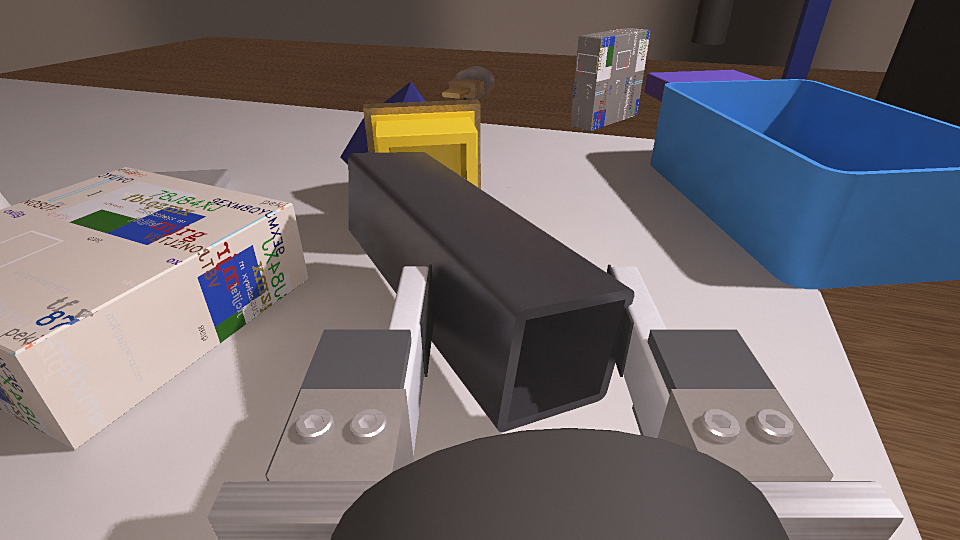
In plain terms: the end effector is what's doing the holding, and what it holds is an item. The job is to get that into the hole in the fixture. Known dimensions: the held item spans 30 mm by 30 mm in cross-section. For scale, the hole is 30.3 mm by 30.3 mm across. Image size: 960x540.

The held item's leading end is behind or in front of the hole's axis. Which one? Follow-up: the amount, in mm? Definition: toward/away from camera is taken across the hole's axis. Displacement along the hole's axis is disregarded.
4.4 mm in front
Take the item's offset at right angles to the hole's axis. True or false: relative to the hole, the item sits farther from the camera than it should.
False
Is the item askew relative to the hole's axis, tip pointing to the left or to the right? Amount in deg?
20 degrees left
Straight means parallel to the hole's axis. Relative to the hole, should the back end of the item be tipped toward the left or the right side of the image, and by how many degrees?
Toward the left side, 20 degrees
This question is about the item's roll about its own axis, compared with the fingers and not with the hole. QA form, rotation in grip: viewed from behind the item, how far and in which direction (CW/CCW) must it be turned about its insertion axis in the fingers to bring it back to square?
7° CCW
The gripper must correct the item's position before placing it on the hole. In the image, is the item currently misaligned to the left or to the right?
To the left
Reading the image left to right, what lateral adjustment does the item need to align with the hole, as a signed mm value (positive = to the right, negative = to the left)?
+16.4 mm
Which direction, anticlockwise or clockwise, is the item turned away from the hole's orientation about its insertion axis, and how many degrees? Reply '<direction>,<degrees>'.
clockwise,8
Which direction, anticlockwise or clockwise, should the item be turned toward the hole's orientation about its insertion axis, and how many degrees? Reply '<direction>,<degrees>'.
anticlockwise,8
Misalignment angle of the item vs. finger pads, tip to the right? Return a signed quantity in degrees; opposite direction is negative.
-29
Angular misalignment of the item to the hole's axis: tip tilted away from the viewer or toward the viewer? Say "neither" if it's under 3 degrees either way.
neither
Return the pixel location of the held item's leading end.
[388, 192]
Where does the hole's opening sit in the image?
[430, 181]
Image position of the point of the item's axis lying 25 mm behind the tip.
[414, 216]
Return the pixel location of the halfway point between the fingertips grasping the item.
[518, 290]
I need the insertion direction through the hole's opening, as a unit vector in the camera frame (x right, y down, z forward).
[-0.16, -0.52, 0.84]
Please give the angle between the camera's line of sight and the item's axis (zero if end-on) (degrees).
27
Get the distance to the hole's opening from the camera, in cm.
21.2 cm
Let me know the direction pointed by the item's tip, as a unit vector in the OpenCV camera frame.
[-0.48, -0.44, 0.76]
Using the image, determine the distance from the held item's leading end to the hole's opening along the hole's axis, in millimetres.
17.7
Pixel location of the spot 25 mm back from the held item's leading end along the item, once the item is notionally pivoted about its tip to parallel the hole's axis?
[389, 222]
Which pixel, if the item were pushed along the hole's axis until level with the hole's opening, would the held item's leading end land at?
[388, 175]
